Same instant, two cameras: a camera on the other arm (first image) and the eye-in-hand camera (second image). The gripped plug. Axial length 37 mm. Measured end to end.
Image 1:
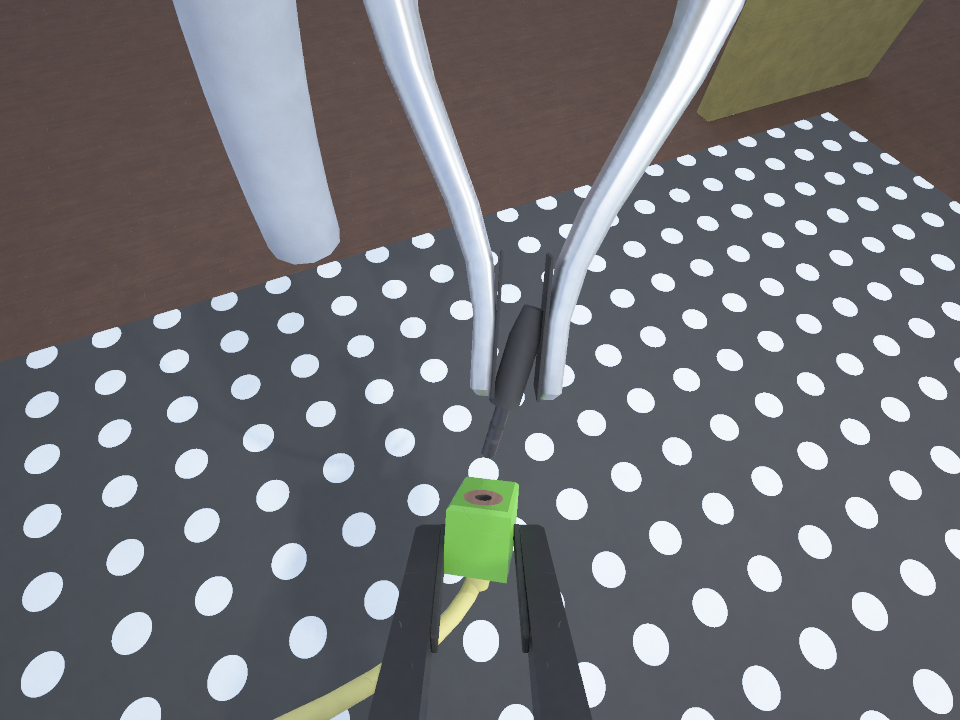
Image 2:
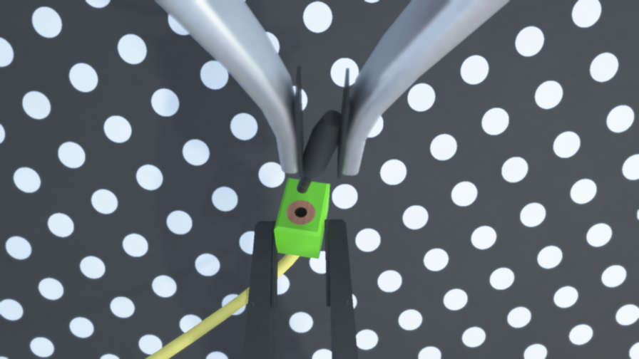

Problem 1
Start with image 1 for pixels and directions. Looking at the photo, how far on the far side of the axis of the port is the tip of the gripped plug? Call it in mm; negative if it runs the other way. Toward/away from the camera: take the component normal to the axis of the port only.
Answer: 2.2
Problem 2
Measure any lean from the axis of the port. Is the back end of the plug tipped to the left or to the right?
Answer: right
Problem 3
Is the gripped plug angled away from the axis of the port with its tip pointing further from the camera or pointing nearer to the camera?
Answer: further
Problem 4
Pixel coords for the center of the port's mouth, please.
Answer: [483, 497]
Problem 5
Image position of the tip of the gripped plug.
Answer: [487, 455]
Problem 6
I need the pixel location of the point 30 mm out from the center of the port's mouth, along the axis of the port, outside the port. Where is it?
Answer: [491, 372]
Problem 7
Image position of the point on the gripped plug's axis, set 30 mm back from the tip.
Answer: [524, 338]
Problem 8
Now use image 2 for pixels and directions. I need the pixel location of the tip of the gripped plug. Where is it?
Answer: [301, 189]
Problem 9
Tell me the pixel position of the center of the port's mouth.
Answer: [300, 212]
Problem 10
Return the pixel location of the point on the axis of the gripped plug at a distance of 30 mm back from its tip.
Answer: [325, 135]
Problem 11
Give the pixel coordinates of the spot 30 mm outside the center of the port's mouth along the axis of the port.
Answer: [299, 149]
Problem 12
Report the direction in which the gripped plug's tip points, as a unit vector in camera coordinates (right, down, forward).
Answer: [-0.23, 0.44, 0.87]
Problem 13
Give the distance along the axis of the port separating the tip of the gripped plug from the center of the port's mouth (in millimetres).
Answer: 9.5 mm
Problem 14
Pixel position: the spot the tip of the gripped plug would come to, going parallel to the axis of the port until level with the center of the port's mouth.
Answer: [302, 206]
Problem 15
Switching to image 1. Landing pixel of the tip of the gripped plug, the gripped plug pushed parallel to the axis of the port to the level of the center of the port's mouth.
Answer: [484, 494]
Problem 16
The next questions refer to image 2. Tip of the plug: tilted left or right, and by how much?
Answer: Left by 12°
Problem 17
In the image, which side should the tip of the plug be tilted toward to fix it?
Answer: Right
